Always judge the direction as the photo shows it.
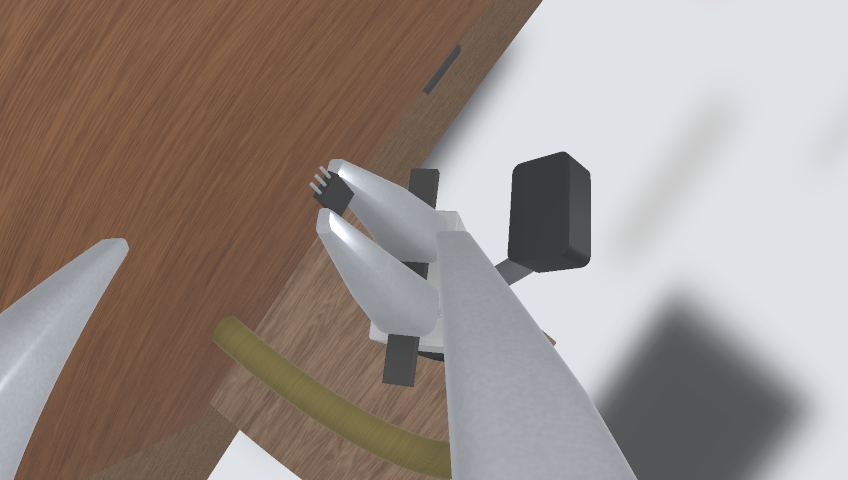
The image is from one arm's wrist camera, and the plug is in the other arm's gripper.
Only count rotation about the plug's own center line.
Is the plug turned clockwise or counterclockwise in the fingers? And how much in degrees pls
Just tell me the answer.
21° clockwise
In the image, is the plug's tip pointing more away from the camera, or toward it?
Toward
